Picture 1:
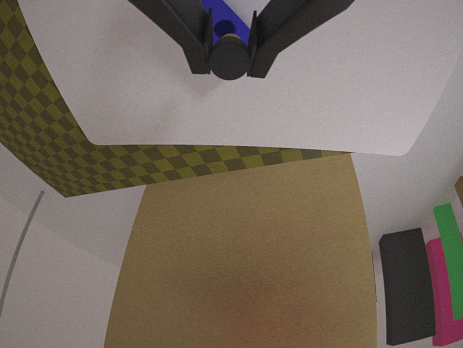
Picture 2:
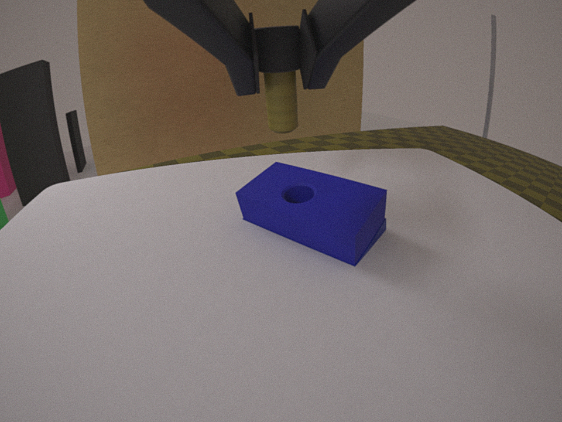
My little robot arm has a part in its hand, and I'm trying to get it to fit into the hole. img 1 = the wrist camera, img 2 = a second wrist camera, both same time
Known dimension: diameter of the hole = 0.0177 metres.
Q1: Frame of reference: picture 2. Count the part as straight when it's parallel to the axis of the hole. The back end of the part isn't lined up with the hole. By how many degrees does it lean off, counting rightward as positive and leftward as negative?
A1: +6°
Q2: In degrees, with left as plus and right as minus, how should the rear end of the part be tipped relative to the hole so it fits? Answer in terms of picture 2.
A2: +6°
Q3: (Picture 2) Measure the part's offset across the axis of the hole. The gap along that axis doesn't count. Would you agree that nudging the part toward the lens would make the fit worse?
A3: No
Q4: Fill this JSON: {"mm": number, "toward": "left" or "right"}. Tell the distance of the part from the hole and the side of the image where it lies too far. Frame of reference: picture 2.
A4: {"mm": 2, "toward": "left"}
